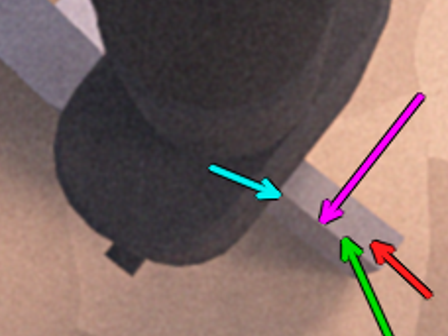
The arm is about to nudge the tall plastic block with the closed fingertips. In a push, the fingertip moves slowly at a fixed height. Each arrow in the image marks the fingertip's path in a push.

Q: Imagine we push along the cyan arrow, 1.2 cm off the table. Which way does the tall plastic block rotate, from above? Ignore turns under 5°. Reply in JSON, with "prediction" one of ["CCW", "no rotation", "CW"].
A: {"prediction": "no rotation"}
